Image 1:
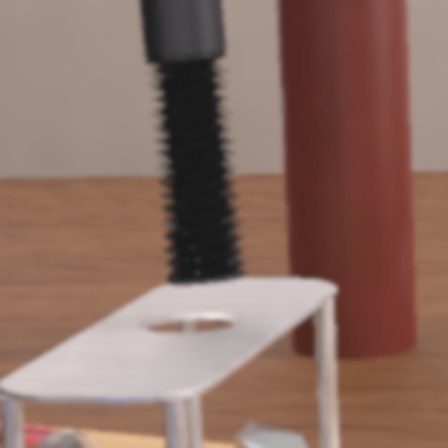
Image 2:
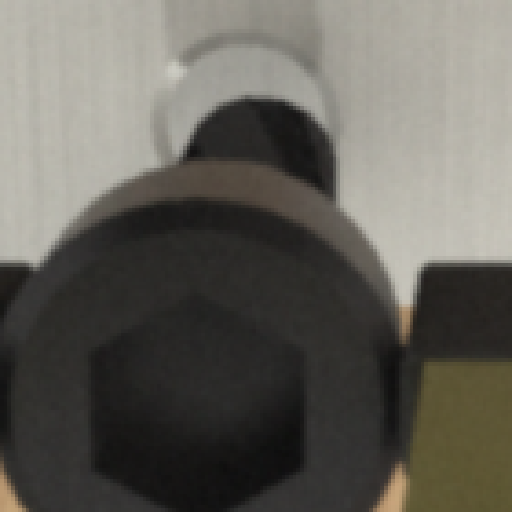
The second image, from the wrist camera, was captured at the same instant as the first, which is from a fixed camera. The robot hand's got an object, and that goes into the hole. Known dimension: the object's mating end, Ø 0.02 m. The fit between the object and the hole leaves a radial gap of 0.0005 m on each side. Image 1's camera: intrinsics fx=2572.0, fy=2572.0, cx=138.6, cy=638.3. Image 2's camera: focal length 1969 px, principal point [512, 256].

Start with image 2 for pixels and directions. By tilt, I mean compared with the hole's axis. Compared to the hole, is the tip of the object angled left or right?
Left.
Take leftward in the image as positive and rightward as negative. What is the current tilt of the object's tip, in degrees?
3°
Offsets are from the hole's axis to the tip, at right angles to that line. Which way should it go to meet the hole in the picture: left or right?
Left
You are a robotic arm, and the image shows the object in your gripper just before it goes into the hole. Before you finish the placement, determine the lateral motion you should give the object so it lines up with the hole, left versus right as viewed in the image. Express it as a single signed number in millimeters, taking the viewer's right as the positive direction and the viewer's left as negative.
-2.7 mm
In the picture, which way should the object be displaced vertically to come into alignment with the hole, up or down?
Up
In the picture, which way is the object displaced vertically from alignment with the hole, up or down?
Down
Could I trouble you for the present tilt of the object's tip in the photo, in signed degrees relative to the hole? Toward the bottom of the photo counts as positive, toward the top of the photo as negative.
+4°
